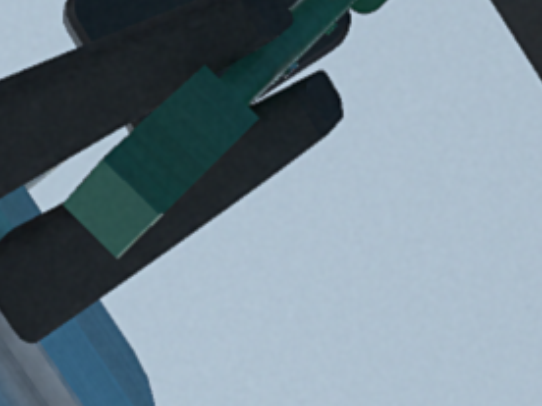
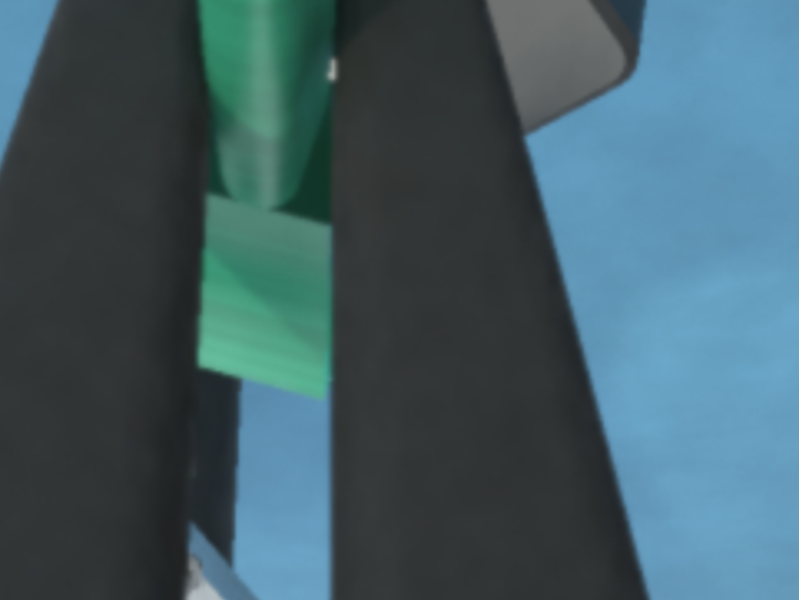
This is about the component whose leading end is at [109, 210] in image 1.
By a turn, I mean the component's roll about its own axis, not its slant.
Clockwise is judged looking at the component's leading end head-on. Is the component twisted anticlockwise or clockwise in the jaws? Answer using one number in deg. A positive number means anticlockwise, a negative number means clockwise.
16
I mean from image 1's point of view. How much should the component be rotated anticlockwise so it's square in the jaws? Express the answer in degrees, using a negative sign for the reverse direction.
-16
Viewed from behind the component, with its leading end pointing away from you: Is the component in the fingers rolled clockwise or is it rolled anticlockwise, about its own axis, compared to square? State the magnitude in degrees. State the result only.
16° clockwise
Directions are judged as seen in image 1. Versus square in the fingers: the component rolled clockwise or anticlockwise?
Anticlockwise
